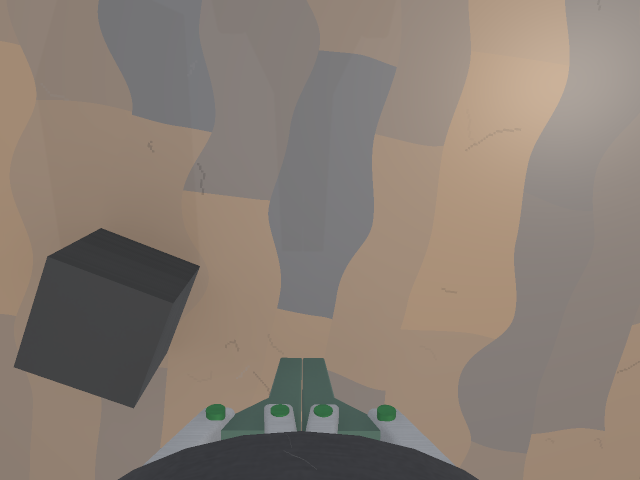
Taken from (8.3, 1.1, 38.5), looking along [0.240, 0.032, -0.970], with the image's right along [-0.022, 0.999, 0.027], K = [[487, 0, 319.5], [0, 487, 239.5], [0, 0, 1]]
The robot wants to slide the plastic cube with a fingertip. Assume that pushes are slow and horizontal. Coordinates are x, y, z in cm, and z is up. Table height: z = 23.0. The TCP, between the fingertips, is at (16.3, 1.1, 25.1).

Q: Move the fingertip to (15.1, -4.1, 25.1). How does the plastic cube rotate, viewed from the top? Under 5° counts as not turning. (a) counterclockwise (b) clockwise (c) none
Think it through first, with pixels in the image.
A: The push goes from (301, 386) to (125, 349).
In the image, it goes mostly left.
The center of mass is at (116, 311). Projected to the push's height, it's at (110, 317).
The push's line passes below the center of mass.
Pushing left, below the center of mass, turns it clockwise.
Answer: b
